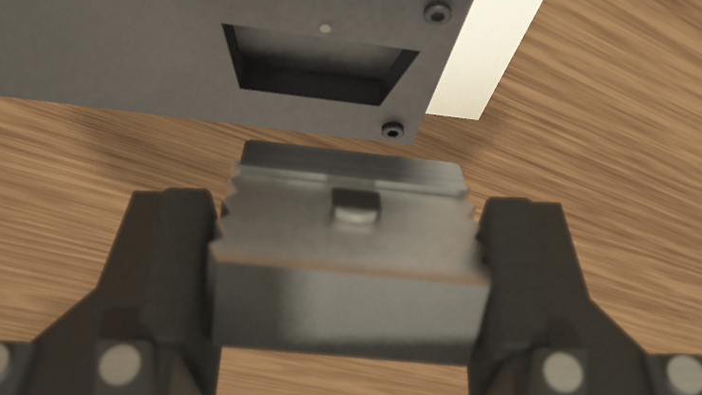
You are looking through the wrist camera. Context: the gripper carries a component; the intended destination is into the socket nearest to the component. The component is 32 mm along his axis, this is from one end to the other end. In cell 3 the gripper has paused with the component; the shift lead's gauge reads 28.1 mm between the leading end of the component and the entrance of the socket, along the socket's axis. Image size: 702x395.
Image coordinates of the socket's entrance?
[316, 69]
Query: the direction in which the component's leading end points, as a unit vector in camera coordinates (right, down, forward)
[-0.05, -0.45, 0.89]
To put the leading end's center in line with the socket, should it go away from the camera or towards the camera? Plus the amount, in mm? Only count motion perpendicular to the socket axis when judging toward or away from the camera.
Away, 1.2 mm
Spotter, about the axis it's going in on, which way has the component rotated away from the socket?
Counterclockwise
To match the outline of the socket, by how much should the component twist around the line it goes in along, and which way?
Clockwise, 2°.
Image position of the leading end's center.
[347, 193]
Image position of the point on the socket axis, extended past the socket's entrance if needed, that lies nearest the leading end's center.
[308, 195]
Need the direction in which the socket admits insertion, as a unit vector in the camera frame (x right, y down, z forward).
[0.00, -0.82, 0.57]
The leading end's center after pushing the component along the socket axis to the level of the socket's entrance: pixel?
[351, 67]
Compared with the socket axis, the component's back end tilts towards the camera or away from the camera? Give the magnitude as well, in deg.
Towards, 29 degrees
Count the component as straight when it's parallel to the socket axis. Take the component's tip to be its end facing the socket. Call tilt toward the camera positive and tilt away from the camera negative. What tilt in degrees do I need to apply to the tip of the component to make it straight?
+29°
